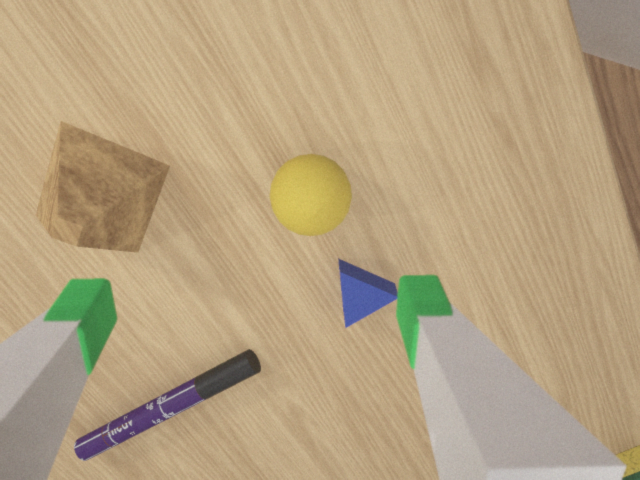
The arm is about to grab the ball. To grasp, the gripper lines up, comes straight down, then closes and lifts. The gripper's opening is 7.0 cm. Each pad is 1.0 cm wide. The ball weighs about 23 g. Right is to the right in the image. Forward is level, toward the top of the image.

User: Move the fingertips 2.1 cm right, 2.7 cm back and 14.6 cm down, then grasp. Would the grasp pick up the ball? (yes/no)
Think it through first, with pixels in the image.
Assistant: Open fingertips: (250, 184) and (387, 184)
Their height above the table: 1.9 cm
Way in: clear.
The fingers overlap it by 2.3 cm from their tips.
Width at the pads: 4.2 cm
Once gripped, the pads press on it about 5° from head-on.
Weight: about 23 g
Center of mass: (310, 195), 0.5 cm horizontally from the middle of where it's gripped
The pads can hold that.
Answer: yes

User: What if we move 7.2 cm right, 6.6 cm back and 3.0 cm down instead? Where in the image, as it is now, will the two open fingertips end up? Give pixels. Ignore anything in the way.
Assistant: (375, 404) and (568, 400)

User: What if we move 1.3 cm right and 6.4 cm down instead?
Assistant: (206, 198) and (404, 198)
